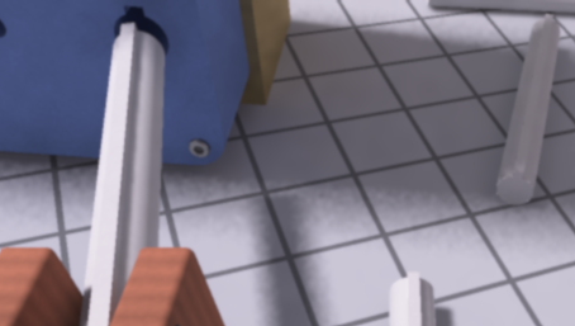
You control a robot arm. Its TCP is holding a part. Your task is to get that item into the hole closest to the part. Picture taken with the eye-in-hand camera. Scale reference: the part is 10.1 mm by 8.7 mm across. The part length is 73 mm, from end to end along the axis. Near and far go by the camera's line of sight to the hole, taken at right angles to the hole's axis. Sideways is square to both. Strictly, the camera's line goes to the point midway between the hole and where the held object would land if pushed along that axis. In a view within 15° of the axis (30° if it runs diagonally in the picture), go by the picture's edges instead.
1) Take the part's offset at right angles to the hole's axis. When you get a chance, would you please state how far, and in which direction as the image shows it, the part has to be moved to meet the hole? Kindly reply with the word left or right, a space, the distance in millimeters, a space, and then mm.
left 1 mm

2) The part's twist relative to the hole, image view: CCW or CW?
CCW

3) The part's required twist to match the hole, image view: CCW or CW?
CW

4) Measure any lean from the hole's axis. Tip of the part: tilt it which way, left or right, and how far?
10.5° to the right

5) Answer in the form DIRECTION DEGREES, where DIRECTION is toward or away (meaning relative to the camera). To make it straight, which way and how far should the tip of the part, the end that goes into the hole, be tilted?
toward 9.5

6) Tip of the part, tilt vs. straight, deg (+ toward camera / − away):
-9.5°
